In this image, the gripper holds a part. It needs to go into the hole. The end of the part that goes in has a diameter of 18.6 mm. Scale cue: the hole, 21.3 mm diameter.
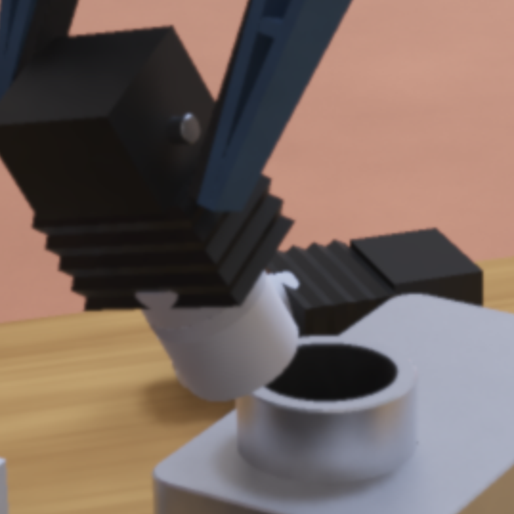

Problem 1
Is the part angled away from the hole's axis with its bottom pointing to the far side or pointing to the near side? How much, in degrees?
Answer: Far side, 13 deg
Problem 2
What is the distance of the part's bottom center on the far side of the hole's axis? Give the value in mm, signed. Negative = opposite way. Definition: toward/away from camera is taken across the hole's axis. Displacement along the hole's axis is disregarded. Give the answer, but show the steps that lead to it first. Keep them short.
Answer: Bottom at [244, 360], hole at [326, 371]
Gap along the axis ≈ 8.3 mm
Pushed straight in, it lands at [244, 410]
Its miss has a component of 37.7 px to the near side
Scale that way ≈ 2.75 px/mm
Offset = 37.7 / 2.75 = 13.7 mm
Answer: -13.7
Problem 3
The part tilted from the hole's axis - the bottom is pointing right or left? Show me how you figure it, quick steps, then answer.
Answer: Bottom at [244, 360]
50 mm back along its center line: [91, 101]
If it were straight, that would be at [238, 39]
The difference has a component of 145.7 px left
At about 7.11 px/mm, that's 145.7 / 7.11 = 20.5 mm
Its rear end leans asin(20.5 / 50) = 24° that way, so its bottom points right
Answer: Right
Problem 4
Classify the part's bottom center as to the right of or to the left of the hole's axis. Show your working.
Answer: Bottom at [244, 360], hole at [326, 371]
Gap along the axis ≈ 8.3 mm
Pushed straight in, it lands at [244, 410]
Its miss has a component of 82.0 px left
Scale that way ≈ 6.54 px/mm
Offset = 82.0 / 6.54 = 12.5 mm
Answer: Left
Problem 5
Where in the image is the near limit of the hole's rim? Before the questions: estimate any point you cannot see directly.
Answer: [327, 400]
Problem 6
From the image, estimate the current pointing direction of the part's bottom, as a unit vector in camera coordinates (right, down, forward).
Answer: [0.40, 0.73, 0.56]
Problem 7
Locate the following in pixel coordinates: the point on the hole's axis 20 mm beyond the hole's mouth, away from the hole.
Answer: [325, 252]
